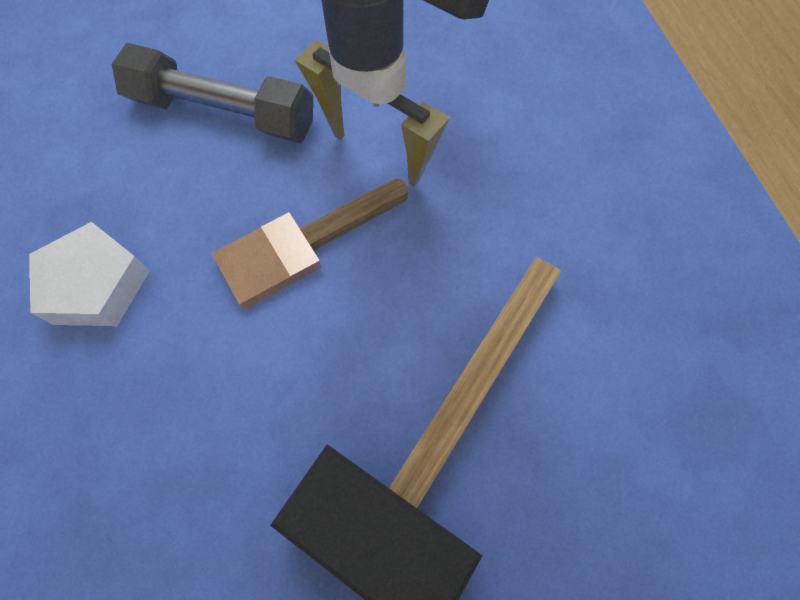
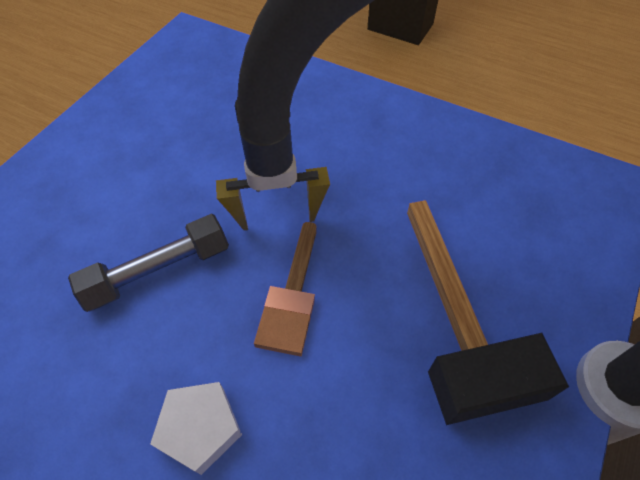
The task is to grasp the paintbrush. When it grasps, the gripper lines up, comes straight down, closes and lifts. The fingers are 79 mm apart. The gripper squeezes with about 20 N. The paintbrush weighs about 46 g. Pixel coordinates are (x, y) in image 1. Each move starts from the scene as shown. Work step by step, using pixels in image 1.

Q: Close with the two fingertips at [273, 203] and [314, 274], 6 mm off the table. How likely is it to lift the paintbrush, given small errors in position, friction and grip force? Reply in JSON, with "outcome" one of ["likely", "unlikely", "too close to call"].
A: Way in: clear.
The fingers overlap it by 7 mm from their tips.
Width at the pads: 53 mm
Once gripped, the pads press on it head-on.
Weight: about 46 g
Center of mass: [300, 242], 2 mm horizontally from the middle of where it's gripped
The pads can hold that.
Answer: {"outcome": "likely"}

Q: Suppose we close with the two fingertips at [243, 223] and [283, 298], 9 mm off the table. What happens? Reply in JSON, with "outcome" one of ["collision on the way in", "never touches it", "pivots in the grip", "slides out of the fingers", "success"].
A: Way in: clear.
The fingers overlap it by 3 mm from their tips.
Width at the pads: 52 mm
Once gripped, the pads press on it head-on.
Weight: about 46 g
Center of mass: [300, 242], 34 mm horizontally from the middle of where it's gripped
The pads can hold that.
Answer: {"outcome": "success"}

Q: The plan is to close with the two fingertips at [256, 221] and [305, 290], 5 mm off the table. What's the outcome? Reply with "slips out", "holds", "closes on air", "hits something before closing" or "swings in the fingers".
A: Way in: clear.
The fingers overlap it by 8 mm from their tips.
Width at the pads: 53 mm
Once gripped, the pads press on it head-on.
Weight: about 46 g
Center of mass: [300, 242], 20 mm horizontally from the middle of where it's gripped
The pads can hold that.
Answer: holds

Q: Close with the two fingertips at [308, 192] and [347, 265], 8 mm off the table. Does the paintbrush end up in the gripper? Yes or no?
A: Way in: clear.
The fingers overlap it by 4 mm from their tips.
Width at the pads: 17 mm
Once gripped, the pads press on it head-on.
Weight: about 46 g
Center of mass: [300, 242], 26 mm horizontally from the middle of where it's gripped
The pads can hold that.
Answer: Yes

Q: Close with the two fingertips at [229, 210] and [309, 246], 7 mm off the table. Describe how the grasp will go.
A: Way in: a finger hits the paintbrush at [306, 245].
Answer: A finger hits the paintbrush on the way in.

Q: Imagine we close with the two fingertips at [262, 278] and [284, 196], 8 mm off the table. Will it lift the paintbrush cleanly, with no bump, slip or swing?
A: Way in: a finger hits the paintbrush at [264, 277].
Answer: No
